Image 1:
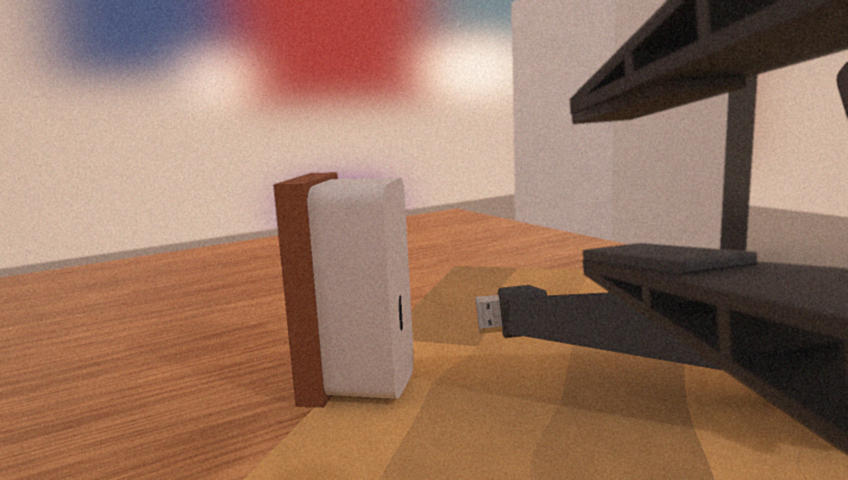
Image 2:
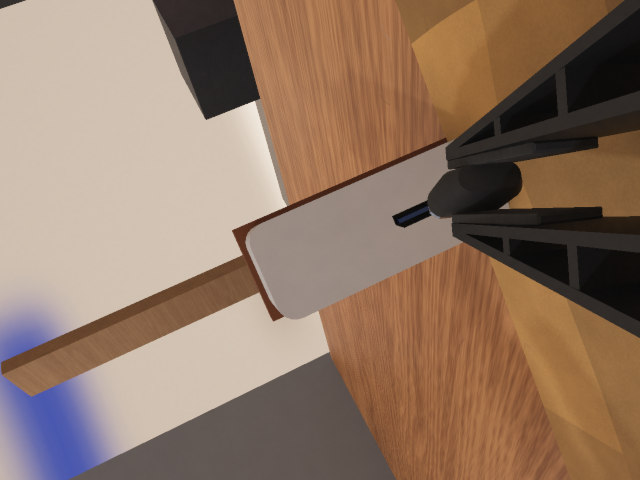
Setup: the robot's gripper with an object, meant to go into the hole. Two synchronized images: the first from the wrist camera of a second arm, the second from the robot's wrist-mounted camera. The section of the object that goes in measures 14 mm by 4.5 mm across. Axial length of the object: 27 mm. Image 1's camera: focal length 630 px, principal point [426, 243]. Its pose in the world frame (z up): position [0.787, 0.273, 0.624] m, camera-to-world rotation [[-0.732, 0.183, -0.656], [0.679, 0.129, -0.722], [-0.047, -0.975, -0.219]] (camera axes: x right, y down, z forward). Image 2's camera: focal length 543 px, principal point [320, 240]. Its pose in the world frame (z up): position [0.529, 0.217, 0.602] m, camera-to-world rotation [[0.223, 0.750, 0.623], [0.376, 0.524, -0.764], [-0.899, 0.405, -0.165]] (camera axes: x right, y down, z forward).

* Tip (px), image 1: [477, 315]
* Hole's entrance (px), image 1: [400, 313]
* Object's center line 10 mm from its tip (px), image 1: [503, 312]
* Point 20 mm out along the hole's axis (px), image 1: [450, 314]
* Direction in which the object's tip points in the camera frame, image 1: [-0.99, 0.10, -0.02]
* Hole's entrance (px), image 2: [415, 214]
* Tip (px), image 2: [455, 209]
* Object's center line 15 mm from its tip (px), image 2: [472, 192]
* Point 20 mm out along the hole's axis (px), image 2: [439, 210]
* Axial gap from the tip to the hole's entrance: 3.02 cm
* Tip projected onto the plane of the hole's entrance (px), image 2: [415, 214]
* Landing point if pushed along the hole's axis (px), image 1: [400, 313]
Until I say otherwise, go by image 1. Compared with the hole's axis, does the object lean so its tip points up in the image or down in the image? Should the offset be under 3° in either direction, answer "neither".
Down
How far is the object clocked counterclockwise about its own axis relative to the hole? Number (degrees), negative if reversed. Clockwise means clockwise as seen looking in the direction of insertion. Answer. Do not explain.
-18
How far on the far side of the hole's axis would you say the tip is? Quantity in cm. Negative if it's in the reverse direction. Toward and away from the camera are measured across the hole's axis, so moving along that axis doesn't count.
-0.02
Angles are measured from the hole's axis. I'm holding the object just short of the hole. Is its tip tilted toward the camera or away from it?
Toward the camera.
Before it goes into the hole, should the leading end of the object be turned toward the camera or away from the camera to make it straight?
away
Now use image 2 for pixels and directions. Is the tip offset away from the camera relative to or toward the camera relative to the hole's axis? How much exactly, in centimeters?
0.00 cm
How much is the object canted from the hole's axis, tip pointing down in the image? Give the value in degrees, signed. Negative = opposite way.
13
